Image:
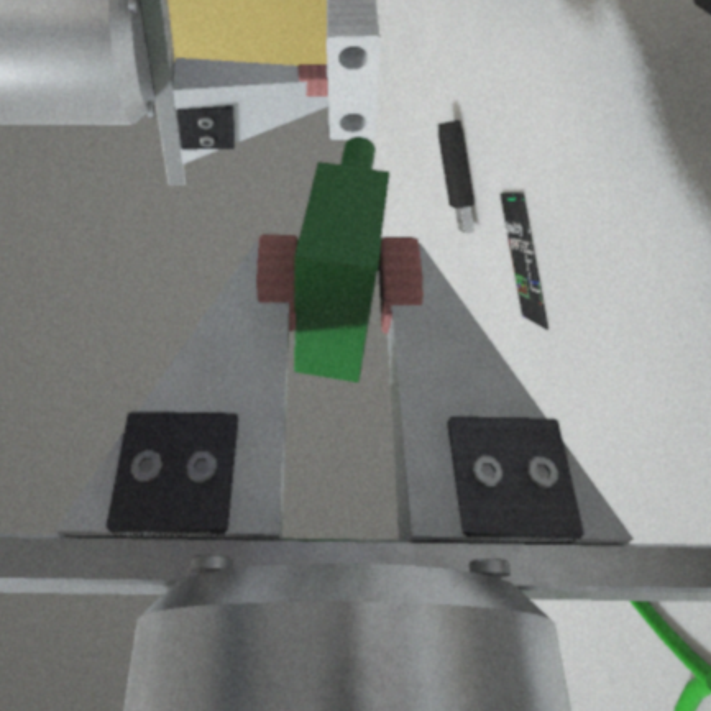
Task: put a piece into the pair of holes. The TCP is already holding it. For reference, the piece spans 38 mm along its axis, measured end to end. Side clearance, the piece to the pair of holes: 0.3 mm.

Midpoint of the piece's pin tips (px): x=356, y=182
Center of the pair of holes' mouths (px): x=353, y=92
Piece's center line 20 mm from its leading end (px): x=344, y=251
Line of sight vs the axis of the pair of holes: 42°
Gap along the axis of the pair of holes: 0.029 m
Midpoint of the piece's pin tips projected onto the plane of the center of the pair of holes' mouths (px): x=353, y=94
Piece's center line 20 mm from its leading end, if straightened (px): x=359, y=257

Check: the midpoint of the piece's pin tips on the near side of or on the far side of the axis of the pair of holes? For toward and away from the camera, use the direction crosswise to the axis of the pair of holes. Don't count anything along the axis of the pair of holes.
Far side

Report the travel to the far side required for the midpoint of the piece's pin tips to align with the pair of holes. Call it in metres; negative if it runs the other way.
-0.001

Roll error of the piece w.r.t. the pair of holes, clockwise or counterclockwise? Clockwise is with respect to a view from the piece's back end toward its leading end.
Clockwise

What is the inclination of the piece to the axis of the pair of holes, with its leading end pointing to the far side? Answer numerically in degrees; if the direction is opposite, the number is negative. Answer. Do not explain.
+6

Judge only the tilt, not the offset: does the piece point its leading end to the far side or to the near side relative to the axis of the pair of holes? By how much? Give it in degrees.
6° to the far side

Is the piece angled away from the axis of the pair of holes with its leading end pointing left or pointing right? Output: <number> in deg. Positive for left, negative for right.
-9

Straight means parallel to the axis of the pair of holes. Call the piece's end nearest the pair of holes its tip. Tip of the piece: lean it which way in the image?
Left

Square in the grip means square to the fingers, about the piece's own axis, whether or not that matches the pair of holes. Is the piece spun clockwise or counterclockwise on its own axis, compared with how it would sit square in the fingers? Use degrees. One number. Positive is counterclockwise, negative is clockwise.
0

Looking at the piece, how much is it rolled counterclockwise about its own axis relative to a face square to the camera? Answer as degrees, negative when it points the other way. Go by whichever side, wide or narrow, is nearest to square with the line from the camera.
+3
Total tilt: 10°
